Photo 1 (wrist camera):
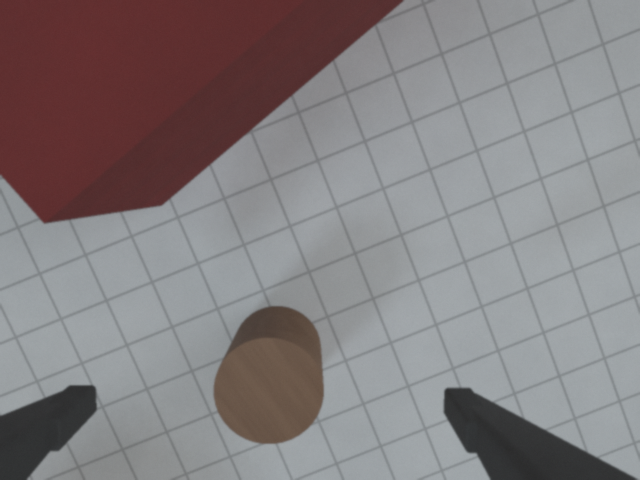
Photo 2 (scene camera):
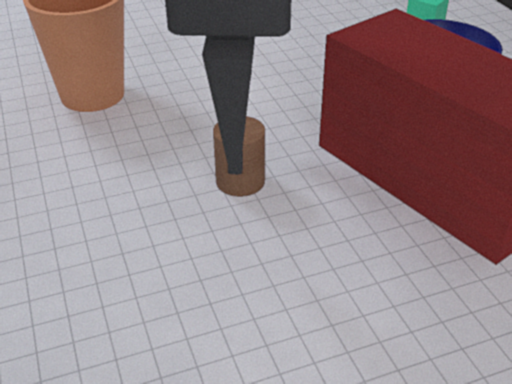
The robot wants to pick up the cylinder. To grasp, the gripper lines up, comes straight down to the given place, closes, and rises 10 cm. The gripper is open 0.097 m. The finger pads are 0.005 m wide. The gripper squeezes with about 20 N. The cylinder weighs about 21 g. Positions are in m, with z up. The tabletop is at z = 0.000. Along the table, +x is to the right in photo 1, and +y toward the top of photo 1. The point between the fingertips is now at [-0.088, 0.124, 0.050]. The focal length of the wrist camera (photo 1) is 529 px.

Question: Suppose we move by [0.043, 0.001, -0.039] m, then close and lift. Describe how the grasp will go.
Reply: A finger hits the cylinder on the way in.

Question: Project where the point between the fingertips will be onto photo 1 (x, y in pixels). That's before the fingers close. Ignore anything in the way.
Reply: [399, 352]

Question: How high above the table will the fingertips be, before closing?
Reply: 0.012 m

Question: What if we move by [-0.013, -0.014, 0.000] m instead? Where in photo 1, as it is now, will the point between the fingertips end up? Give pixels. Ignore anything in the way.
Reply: [224, 448]

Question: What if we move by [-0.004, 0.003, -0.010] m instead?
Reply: [260, 376]

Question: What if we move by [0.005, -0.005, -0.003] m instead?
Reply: [290, 412]

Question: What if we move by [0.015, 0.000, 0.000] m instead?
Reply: [325, 399]
